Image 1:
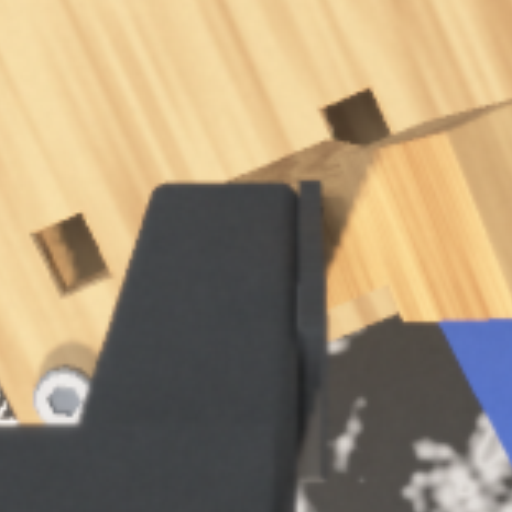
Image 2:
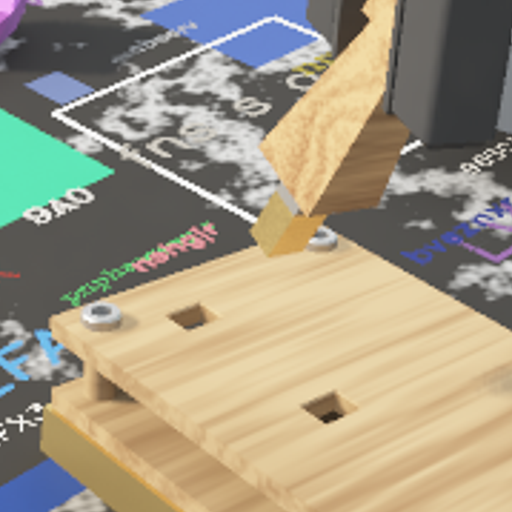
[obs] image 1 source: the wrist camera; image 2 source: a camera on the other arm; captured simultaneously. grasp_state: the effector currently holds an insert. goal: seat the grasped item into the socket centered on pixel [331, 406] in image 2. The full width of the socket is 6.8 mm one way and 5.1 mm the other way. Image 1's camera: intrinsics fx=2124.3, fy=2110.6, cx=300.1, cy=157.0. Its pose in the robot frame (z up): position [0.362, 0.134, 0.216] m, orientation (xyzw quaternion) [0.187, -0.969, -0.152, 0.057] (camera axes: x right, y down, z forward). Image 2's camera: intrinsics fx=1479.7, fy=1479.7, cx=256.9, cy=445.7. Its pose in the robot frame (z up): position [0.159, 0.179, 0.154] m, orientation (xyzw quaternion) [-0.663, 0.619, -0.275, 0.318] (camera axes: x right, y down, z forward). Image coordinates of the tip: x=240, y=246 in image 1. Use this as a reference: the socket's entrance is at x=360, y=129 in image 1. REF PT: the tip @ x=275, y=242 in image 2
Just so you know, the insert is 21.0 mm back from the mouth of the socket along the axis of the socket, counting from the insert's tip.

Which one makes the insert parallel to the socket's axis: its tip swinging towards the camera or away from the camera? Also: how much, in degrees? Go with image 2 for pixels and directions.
13.6 degrees towards
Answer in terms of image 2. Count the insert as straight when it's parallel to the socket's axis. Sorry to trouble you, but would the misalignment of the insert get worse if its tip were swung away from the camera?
Yes
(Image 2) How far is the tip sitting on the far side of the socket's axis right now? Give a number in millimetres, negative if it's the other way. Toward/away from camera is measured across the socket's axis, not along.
7.8
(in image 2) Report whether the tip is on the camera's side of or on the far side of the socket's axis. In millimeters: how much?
7.8 mm to the far side
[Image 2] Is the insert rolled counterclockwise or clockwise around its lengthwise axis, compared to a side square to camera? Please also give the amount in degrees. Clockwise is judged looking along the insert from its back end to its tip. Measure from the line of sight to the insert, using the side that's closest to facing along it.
33.7 degrees clockwise
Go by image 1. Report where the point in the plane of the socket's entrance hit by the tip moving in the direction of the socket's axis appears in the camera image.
x=246, y=195
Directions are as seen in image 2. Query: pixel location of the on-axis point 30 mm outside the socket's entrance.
x=354, y=215
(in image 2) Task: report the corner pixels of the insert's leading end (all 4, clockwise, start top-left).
x=249, y=232, x=284, y=226, x=301, y=252, x=266, y=258
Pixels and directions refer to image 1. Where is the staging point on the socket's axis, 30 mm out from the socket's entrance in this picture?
x=370, y=196
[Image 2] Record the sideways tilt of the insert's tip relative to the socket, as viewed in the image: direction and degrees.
Left, 22.3°
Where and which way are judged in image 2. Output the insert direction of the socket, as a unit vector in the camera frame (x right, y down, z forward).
[-0.07, 0.82, 0.57]
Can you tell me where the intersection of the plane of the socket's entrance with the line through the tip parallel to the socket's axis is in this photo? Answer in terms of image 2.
x=264, y=370
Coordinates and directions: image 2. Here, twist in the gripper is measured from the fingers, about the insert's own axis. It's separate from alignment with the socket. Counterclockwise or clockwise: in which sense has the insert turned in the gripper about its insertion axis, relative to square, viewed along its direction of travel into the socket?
Counterclockwise
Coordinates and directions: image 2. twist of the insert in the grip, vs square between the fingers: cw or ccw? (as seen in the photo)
ccw
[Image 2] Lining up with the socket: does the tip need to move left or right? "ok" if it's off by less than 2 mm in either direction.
Right
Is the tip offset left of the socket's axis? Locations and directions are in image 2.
Yes
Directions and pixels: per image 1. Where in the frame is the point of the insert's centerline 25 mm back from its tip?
x=343, y=231
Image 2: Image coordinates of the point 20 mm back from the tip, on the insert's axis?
x=342, y=139
